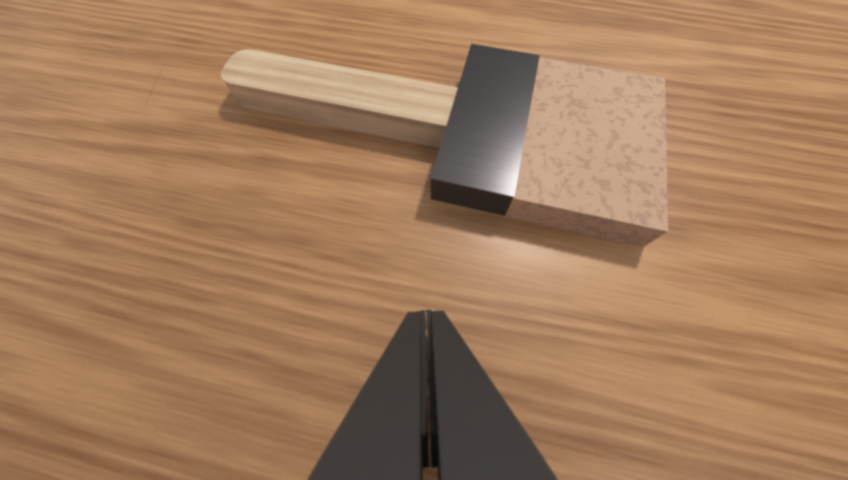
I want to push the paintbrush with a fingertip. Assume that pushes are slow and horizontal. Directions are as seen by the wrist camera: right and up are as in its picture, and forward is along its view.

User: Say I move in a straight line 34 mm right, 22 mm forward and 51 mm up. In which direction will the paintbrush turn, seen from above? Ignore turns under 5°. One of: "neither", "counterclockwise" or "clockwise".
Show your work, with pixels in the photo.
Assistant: The push goes from (426, 323) to (522, 159).
In the photo, it goes mostly up.
The center of mass is at (478, 123).
The push's line passes right of the center of mass.
Pushing up, right of the center of mass, turns it counterclockwise.
Answer: counterclockwise
